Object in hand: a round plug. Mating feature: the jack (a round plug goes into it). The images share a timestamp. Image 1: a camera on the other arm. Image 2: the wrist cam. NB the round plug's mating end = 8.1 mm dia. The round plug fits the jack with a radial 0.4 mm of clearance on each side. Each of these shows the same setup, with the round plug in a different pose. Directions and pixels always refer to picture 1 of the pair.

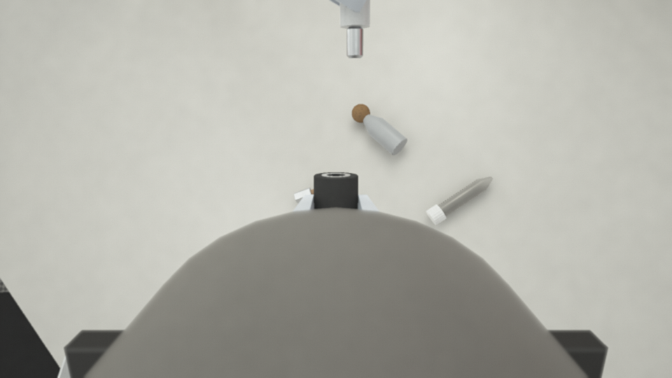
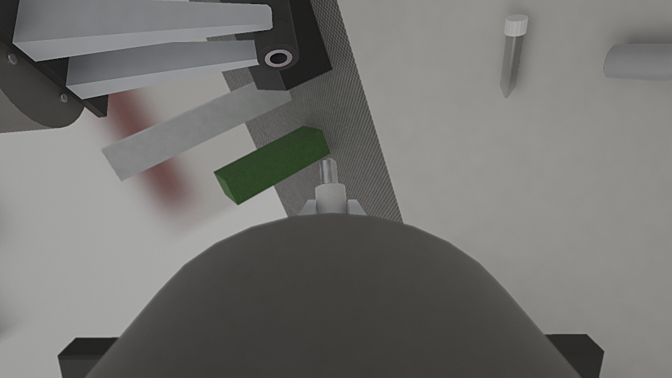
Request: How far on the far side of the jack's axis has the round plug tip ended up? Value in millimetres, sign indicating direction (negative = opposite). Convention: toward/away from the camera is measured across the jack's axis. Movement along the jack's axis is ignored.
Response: 14.7

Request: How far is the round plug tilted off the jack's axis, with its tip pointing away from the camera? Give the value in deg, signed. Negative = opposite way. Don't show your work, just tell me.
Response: 6

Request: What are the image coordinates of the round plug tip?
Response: [354, 58]

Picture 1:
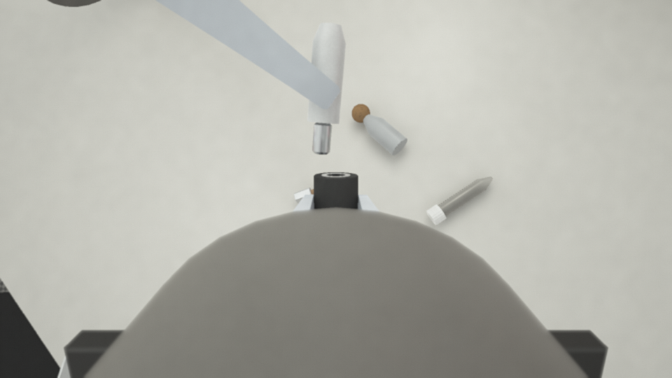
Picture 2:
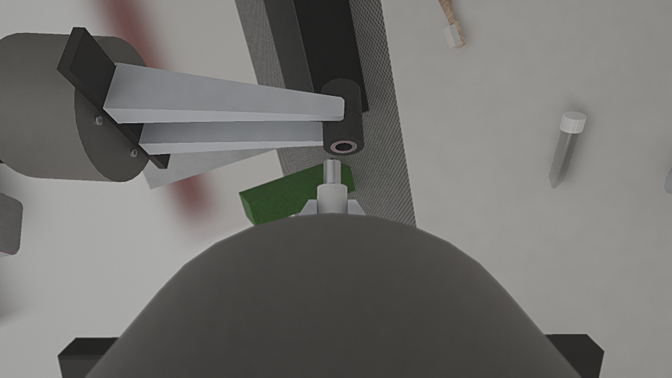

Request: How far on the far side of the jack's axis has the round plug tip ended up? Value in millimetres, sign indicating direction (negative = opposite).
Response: -6.2

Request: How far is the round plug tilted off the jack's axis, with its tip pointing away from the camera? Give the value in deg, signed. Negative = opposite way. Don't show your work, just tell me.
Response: 2

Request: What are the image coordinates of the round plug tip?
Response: [320, 153]

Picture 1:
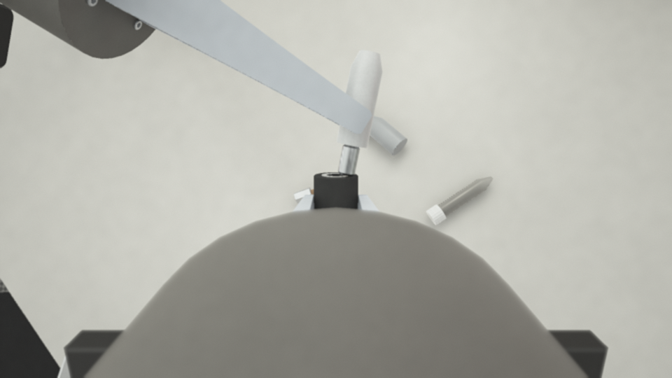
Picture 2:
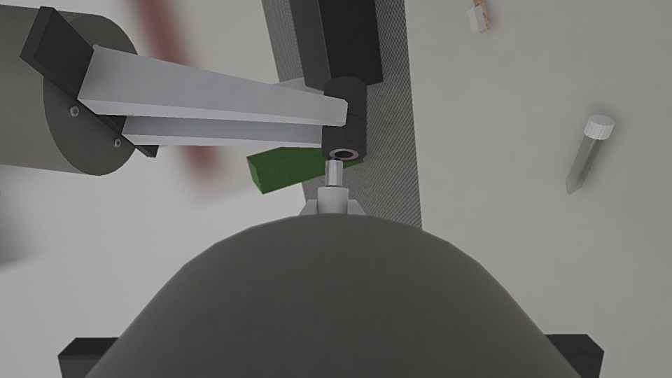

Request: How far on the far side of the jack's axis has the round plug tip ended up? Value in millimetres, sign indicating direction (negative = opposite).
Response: -4.2

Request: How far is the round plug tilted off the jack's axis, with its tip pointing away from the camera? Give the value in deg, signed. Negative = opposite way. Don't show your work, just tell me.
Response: 1

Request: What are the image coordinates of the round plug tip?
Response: [345, 174]

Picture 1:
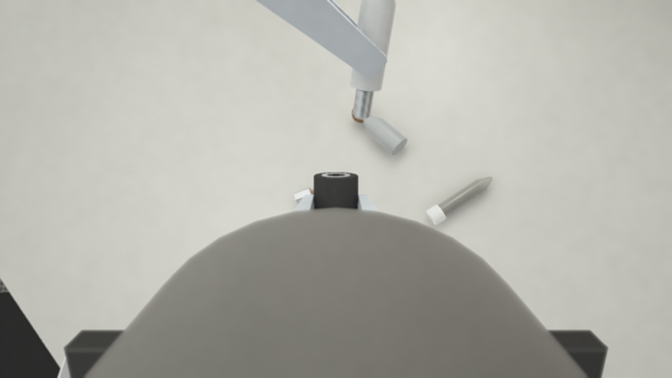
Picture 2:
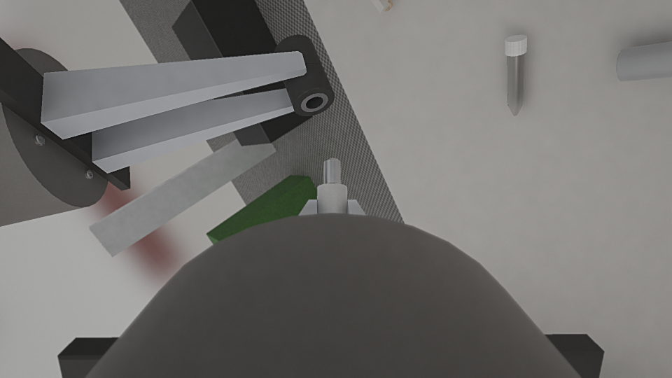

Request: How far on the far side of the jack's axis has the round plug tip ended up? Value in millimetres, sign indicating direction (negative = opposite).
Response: -0.1

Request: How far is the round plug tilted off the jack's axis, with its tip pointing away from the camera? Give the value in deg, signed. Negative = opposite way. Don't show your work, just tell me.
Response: 19

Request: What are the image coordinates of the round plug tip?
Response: [361, 117]

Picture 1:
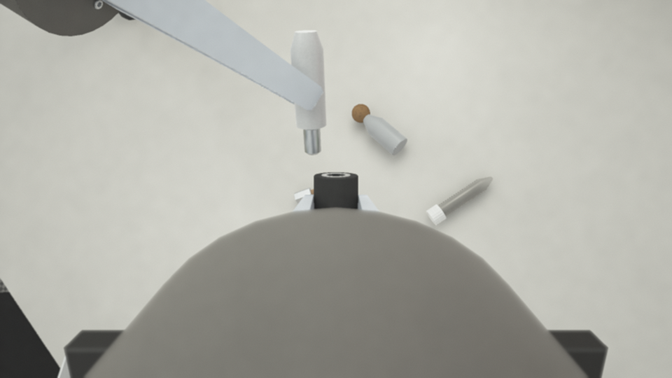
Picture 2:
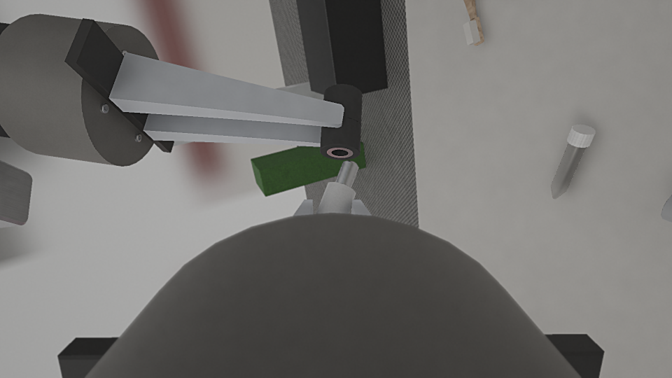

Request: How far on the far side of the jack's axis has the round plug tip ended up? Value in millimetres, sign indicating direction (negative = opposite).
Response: 6.4

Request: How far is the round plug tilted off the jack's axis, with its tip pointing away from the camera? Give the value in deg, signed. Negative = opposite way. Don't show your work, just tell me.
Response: 17

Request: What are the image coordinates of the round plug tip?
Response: [313, 153]
